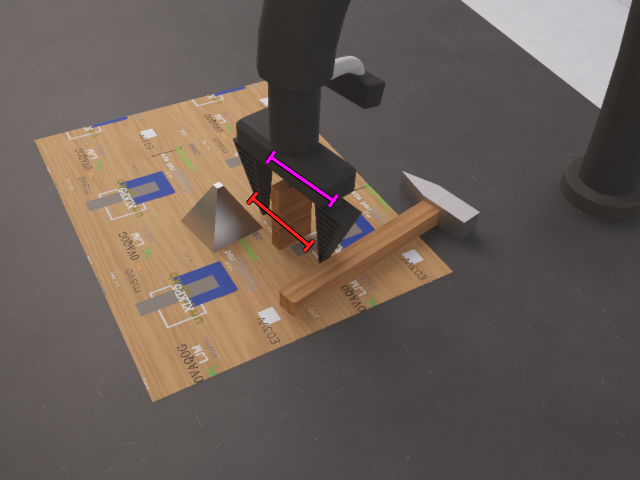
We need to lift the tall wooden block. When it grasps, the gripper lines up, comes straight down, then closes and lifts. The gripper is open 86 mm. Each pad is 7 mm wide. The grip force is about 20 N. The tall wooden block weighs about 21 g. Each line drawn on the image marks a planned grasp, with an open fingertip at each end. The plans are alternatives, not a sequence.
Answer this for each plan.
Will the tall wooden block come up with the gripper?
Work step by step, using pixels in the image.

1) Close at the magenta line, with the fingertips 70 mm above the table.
Open fingertips: [270, 157] and [333, 200]
Way in: clear.
The fingers overlap it by 4 mm from their tips.
Width at the pads: 12 mm
Once gripped, the pads press on it head-on.
Weight: about 21 g
Center of mass: [291, 210], 12 mm horizontally from the middle of where it's gripped
The pads can hold that.
Answer: Yes.

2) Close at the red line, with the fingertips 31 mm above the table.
Open fingertips: [252, 198] and [308, 245]
Way in: clear.
The fingers overlap it by 42 mm from their tips.
Width at the pads: 11 mm
Once gripped, the pads press on it head-on.
Weight: about 21 g
Center of mass: [291, 210], 14 mm horizontally from the middle of where it's gripped
The pads can hold that.
Answer: Yes.
